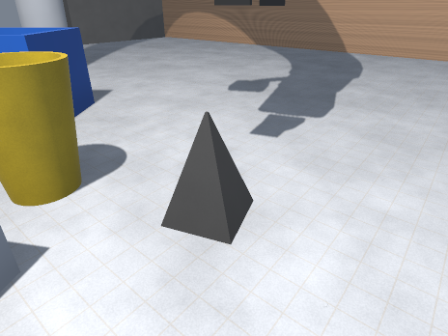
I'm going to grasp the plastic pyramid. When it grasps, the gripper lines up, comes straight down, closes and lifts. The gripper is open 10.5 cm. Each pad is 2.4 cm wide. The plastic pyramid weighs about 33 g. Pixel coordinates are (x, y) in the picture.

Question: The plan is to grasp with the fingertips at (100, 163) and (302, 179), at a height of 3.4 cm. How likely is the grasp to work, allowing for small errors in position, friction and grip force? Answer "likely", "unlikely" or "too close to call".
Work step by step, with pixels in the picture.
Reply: Way in: clear.
The fingers overlap it by 2.8 cm from their tips.
Width at the pads: 2.0 cm
Once gripped, the pads press on it about 20° from head-on.
Weight: about 33 g
Center of mass: (209, 189), 0.5 cm horizontally from the middle of where it's gripped
The pads can hold that.
Answer: likely
